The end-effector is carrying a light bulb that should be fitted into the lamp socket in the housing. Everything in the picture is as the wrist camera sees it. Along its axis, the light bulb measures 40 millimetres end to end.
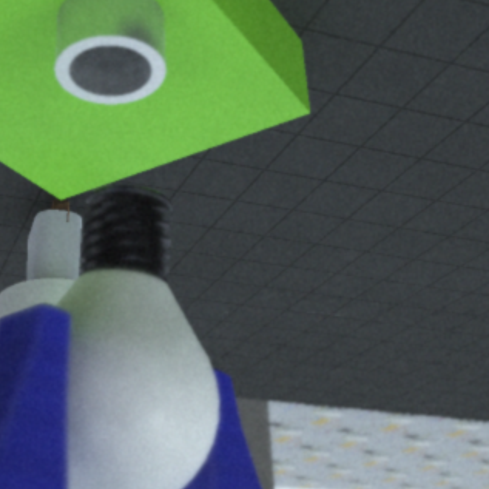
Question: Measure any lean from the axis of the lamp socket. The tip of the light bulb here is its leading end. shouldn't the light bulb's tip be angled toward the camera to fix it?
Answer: no
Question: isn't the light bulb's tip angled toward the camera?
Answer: yes
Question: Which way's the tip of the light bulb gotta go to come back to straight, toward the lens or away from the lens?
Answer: Away
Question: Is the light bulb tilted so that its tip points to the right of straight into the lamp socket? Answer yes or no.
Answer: yes
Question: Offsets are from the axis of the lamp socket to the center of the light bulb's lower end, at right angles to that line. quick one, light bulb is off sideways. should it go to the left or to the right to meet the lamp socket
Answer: to the left
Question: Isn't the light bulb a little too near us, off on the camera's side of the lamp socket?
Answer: Yes
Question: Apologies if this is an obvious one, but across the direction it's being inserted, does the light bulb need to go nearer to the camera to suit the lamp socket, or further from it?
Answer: further
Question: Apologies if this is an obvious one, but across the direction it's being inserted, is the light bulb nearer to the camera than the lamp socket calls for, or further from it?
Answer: nearer
